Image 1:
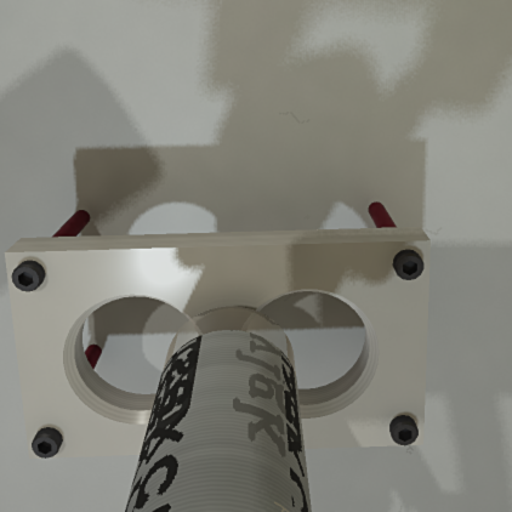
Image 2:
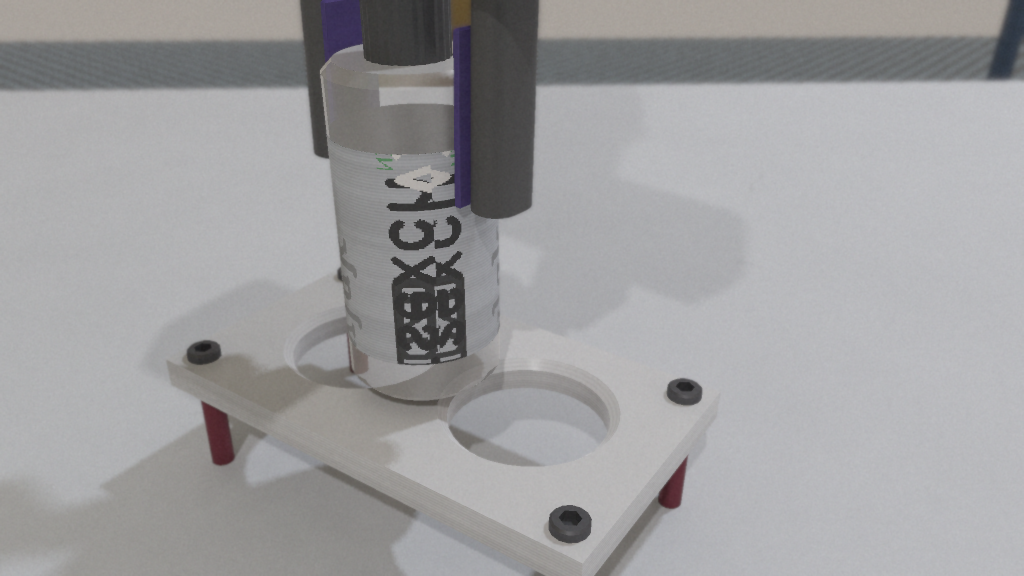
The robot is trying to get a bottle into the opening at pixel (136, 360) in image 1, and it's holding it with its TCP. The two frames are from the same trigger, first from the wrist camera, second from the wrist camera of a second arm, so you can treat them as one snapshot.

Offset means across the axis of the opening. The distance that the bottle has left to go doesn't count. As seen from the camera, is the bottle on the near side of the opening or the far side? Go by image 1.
near
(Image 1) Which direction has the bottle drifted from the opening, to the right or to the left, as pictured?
It has drifted to the right.
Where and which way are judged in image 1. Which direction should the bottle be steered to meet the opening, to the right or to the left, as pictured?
It should be steered to the left.
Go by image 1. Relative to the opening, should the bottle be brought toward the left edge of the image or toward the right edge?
It should be brought toward the left edge.
